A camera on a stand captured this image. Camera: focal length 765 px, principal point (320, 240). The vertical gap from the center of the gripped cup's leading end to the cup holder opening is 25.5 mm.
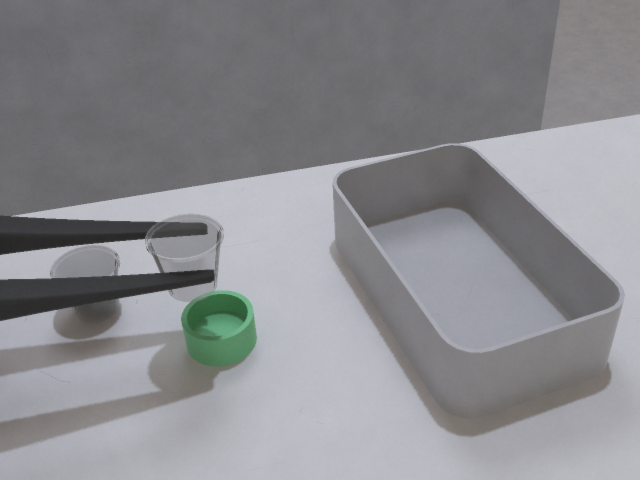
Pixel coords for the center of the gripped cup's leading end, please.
(192, 286)

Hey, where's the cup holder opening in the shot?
(217, 314)

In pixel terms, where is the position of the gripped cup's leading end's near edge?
(195, 301)

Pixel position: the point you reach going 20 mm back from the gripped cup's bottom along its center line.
(188, 258)

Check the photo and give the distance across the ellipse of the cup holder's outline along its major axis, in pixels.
62 px

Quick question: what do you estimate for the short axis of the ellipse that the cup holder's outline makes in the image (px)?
41 px

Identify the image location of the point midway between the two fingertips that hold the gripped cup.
(210, 251)

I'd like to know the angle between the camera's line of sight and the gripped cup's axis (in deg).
52 deg

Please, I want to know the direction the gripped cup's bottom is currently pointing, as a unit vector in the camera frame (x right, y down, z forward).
[0.03, 0.81, 0.59]

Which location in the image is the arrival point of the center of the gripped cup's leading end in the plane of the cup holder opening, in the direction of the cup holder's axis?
(199, 318)

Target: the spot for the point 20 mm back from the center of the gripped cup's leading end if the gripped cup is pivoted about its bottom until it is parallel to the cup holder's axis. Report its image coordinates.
(187, 258)

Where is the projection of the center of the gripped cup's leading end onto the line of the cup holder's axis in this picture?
(211, 281)

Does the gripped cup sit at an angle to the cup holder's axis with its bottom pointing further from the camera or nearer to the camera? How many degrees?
Nearer, 2 deg
